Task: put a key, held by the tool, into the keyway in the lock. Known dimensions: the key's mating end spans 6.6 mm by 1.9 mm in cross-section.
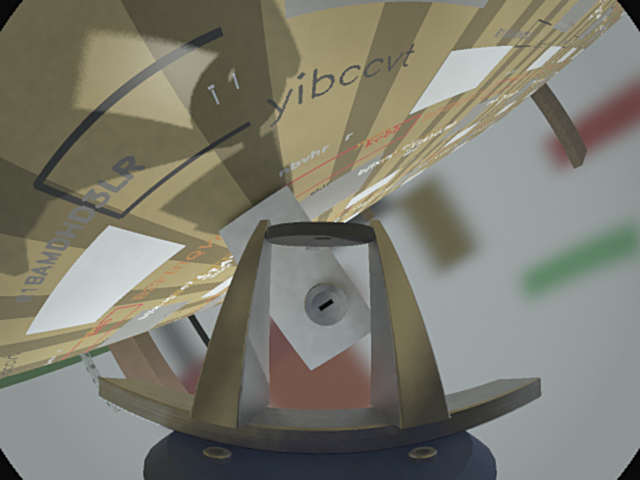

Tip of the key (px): (313, 248)
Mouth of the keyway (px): (326, 305)
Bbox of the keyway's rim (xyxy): [317, 298, 334, 311]
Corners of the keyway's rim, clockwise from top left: (317, 307), (331, 298), (334, 302), (320, 311)
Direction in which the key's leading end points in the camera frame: [-0.08, 0.11, 0.99]
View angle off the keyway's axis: 10°

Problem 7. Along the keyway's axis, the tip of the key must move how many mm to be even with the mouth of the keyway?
Unclear from nearly end-on: probably 0 to 8 mm. A look from the side would settle it.
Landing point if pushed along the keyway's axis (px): (313, 248)
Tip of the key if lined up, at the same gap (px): (326, 306)
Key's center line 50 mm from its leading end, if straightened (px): (313, 231)

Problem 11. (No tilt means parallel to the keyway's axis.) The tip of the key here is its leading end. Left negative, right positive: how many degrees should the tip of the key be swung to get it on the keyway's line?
3°

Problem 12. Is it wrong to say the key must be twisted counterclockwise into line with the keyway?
No

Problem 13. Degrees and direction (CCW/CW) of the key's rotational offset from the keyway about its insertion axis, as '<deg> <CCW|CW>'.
34 CW

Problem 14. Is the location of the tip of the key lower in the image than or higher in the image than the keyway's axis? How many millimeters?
Higher, 24.5 mm

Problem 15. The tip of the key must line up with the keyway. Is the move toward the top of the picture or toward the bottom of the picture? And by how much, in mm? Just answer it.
Down, 24.5 mm

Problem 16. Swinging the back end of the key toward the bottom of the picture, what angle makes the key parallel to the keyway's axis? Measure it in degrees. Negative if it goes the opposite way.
1
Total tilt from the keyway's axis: 3°
